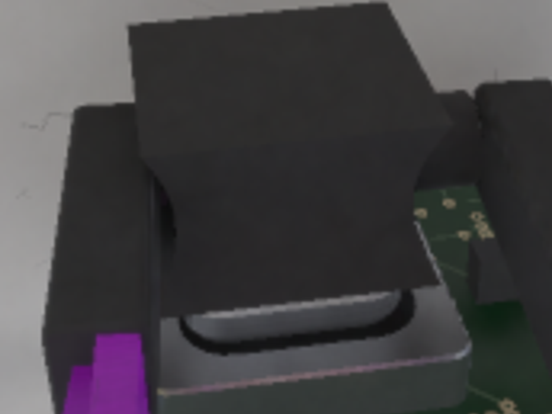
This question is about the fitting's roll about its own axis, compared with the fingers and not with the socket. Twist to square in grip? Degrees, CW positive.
+4.6°
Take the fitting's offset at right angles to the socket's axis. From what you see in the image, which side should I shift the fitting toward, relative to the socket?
The right
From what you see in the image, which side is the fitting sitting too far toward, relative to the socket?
The left
